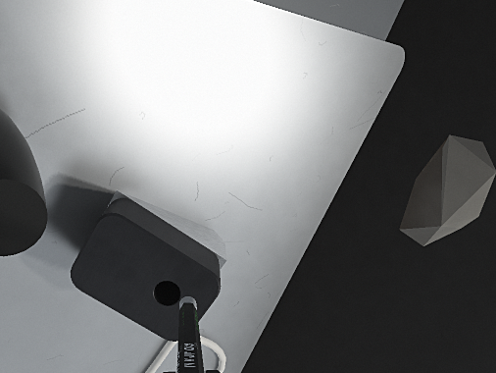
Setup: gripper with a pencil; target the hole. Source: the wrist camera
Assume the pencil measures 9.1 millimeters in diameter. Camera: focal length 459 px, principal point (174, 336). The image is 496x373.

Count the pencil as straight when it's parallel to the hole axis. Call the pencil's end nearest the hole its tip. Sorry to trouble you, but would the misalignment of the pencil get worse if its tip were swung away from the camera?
Yes

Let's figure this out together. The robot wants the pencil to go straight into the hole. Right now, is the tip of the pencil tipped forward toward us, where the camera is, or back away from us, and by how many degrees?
Back away from us, 12 degrees.

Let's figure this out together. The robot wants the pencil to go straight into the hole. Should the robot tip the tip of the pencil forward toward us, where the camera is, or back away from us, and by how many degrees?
Forward toward us, 12 degrees.

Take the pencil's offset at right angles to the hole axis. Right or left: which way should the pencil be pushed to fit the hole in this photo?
It should be pushed to the left.

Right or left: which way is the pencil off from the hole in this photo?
It's off to the right.

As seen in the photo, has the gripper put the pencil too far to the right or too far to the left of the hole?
It has put it too far to the right.

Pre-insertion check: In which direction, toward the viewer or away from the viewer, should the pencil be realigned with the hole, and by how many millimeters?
Away from the viewer, 2.4 mm

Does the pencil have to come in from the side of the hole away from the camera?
No

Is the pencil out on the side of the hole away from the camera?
No
